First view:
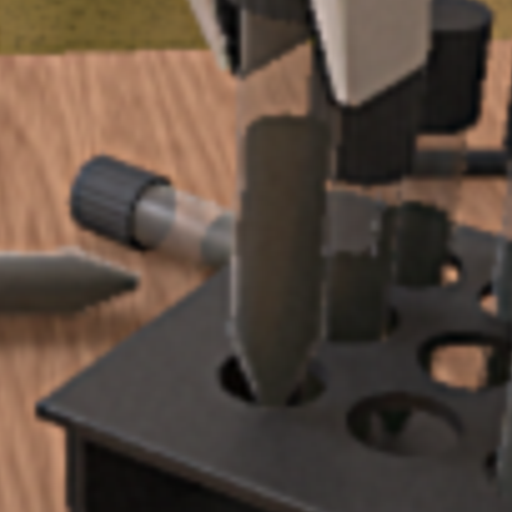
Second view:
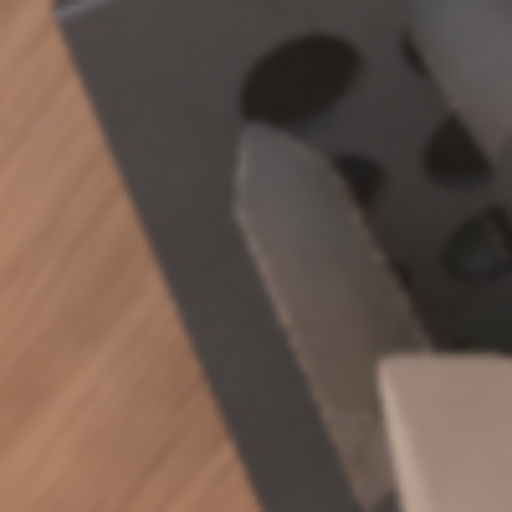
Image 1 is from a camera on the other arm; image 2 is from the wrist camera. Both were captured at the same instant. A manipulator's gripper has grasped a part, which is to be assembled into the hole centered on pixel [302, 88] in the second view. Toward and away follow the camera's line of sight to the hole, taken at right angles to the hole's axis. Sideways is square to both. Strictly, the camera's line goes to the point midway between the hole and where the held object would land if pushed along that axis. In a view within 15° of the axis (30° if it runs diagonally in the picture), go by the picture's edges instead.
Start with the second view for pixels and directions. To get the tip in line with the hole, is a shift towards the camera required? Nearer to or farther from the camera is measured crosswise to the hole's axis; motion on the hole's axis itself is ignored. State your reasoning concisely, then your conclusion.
The second view: tip at [256, 132], hole at [302, 88]
The first view: tip at [271, 406], hole at [273, 376]
Let g be the gap along the axis, d the offset away from the second view's camera, and s the offset to the right in the second view
s ≈ -6.9 mm
In the second view it looks 1.9 mm out along the axis: 0.69 g + 0.73 d + 0.02 s = 1.9
In the first view it looks -3.8 mm out along the axis: 0.85 g - 0.19 d + 0.49 s = -3.8
Solving: g = 0.1 mm, d = 2.7 mm
Answer: Yes

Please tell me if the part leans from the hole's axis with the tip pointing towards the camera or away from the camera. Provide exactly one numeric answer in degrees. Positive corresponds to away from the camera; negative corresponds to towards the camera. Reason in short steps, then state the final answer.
If it were straight, the part would be seen about 44° from end-on
It's seen about 44° from end-on
Its back end leans 44 - 44 = 0°
Answer: 0

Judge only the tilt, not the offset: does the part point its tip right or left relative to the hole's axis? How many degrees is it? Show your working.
Tip at [256, 132]
30 mm back along its center line: [346, 320]
If it were straight, that would be at [346, 320]
The difference has a component of 0.0 px right
At about 10.08 px/mm, that's 0.0 / 10.08 = 0.0 mm
Its back end leans asin(0.0 / 30) = 0° that way
Answer: 0 deg
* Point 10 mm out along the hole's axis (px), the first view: [277, 310]
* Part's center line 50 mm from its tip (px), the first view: [294, 26]
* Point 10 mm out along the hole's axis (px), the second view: [332, 144]
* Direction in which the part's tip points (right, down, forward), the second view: [-0.22, -0.67, 0.71]
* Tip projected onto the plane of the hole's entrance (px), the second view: [256, 131]
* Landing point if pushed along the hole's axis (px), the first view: [271, 407]
